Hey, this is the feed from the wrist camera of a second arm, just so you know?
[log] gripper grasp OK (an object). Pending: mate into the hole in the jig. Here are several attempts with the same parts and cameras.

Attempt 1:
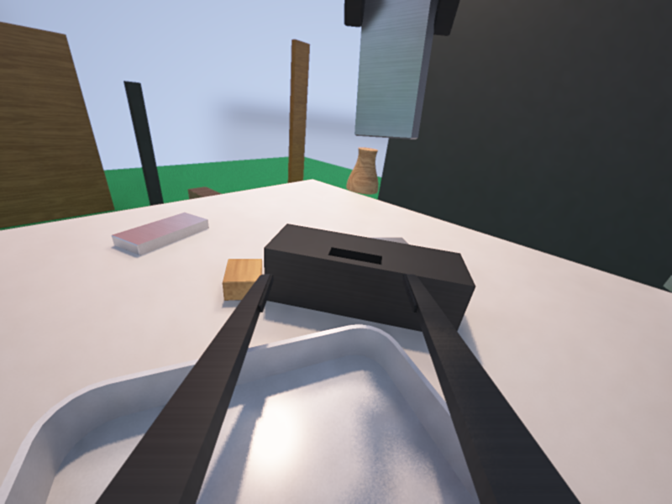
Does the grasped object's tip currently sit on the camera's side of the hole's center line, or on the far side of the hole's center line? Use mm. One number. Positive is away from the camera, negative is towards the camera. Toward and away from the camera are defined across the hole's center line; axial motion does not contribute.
-0.8
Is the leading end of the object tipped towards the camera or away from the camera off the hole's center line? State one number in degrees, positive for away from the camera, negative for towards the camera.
-3
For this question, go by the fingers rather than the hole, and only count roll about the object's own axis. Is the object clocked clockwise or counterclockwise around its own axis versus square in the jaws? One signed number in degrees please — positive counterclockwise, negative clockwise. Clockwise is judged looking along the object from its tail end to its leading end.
-24
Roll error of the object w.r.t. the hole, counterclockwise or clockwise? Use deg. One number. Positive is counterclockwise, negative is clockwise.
-24
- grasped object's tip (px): x=385, y=137
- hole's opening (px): x=355, y=255
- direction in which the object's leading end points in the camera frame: [-0.04, 0.90, 0.43]

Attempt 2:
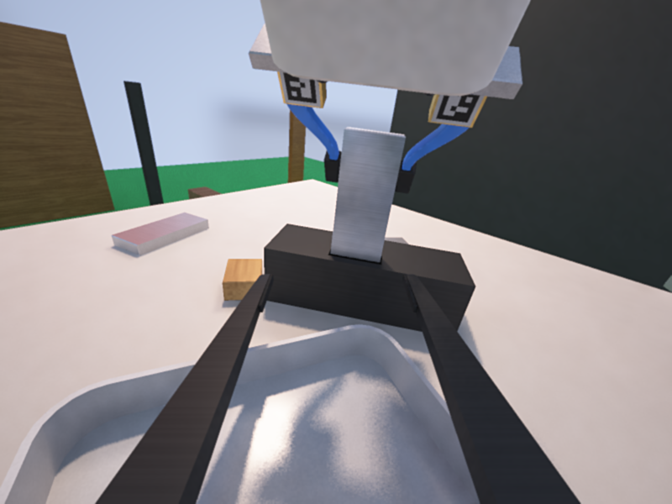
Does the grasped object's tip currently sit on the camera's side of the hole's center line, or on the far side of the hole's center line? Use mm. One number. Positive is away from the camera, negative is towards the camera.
0.0
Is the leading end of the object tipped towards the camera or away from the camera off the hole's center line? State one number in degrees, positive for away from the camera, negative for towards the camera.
0
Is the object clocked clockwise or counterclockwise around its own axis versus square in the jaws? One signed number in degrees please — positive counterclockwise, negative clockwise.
0
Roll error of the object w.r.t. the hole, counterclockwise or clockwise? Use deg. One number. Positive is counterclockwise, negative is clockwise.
0
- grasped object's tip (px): x=355, y=255
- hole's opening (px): x=355, y=255
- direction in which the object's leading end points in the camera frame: [-0.11, 0.87, 0.48]

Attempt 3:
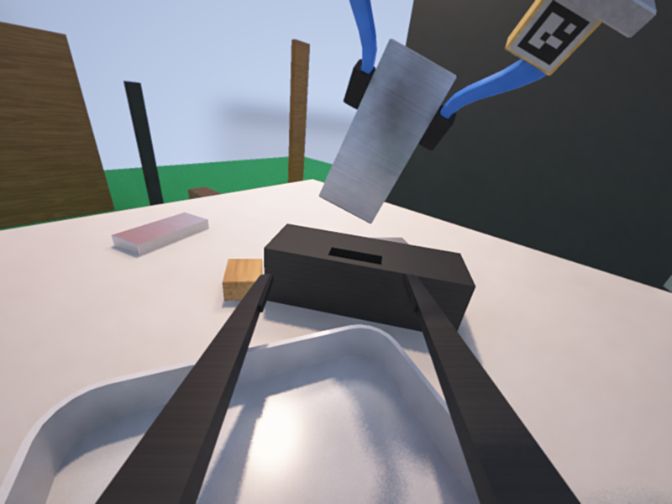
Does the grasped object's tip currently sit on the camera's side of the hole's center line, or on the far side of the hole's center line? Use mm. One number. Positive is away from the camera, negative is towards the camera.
-14.3
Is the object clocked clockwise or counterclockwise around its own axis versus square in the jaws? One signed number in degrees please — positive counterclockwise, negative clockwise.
0
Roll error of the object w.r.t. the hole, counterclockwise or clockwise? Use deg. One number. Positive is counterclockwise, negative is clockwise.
0
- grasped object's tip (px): x=345, y=208
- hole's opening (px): x=355, y=255
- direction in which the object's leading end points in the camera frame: [-0.43, 0.78, 0.46]

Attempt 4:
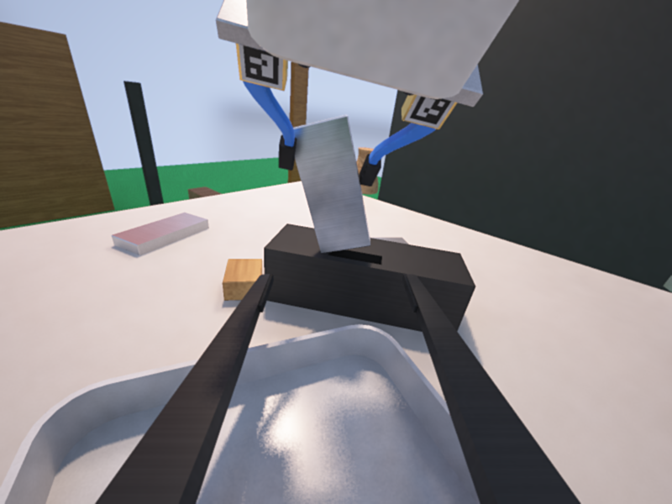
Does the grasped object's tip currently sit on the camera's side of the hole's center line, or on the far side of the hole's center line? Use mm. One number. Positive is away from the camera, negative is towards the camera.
0.4
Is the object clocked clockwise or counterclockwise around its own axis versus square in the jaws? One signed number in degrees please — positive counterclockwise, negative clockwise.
-10
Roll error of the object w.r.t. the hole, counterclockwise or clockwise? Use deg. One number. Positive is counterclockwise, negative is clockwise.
4
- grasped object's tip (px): x=346, y=246
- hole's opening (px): x=355, y=255
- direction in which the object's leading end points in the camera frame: [0.22, 0.86, 0.46]

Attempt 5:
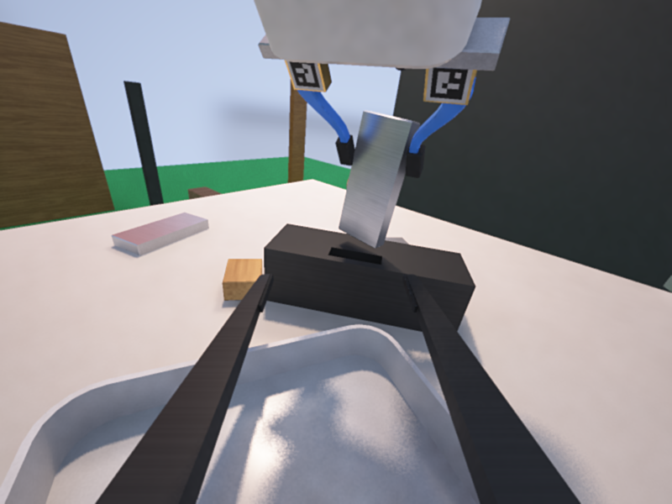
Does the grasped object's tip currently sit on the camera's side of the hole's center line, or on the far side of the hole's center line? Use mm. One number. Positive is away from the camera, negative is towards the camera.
11.2
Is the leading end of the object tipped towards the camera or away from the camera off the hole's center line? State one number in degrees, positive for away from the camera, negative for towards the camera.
0
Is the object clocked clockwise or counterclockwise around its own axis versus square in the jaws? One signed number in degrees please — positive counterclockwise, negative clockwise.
-17
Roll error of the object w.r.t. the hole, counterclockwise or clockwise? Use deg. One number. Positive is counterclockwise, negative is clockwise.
-32
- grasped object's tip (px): x=360, y=237
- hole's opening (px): x=355, y=255
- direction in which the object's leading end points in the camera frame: [-0.19, 0.85, 0.49]

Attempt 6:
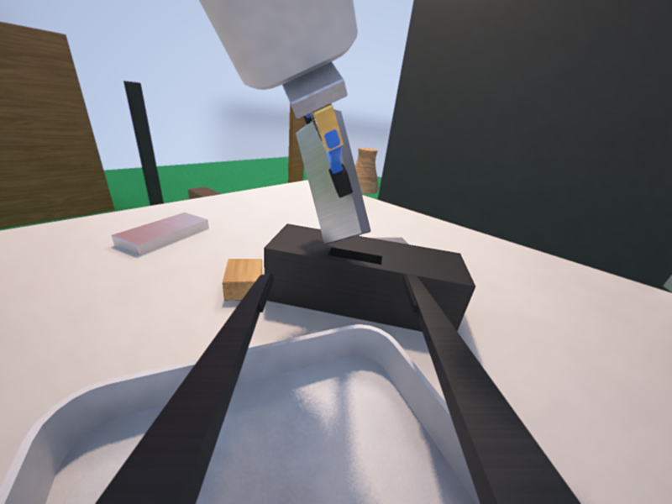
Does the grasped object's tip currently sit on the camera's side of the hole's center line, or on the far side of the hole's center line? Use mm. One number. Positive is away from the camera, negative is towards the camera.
-1.3
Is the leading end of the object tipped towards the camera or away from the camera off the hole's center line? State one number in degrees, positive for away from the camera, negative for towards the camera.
-25
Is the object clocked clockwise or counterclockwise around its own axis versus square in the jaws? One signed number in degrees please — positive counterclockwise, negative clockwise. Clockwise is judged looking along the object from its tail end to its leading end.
35
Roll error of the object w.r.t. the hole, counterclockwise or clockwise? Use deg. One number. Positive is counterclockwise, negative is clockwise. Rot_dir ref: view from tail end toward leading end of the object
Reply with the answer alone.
-31
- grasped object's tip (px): x=347, y=238
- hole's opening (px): x=355, y=255
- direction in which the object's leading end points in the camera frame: [0.25, 0.97, 0.05]

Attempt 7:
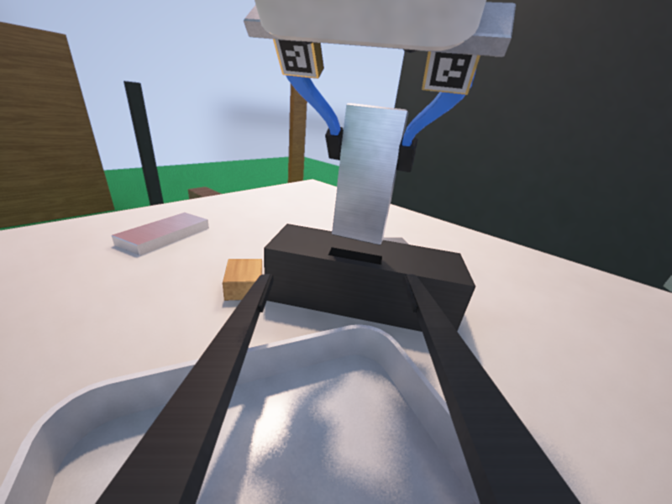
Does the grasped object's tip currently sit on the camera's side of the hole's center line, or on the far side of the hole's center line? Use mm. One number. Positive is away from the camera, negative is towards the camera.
2.5
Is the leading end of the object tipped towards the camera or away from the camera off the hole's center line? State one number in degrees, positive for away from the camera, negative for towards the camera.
-3
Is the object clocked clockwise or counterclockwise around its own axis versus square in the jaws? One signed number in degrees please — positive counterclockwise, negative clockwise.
0
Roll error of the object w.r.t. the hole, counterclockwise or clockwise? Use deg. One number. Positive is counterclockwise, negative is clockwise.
-8
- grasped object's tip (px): x=357, y=237
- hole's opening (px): x=355, y=255
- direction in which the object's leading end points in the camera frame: [-0.12, 0.89, 0.43]

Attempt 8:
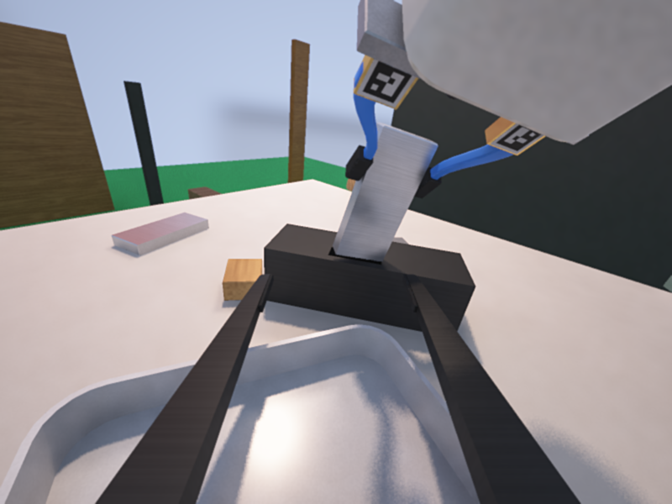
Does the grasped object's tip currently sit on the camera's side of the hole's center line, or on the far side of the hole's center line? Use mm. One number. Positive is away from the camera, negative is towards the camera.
-4.5
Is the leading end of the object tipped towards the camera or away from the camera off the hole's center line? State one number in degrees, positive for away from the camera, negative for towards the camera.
1
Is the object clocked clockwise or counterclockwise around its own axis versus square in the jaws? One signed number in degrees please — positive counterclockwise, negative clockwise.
2
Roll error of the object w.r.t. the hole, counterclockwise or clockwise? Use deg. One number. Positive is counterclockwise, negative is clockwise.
23
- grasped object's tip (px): x=357, y=254
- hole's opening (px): x=355, y=255
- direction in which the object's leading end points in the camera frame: [-0.31, 0.81, 0.51]
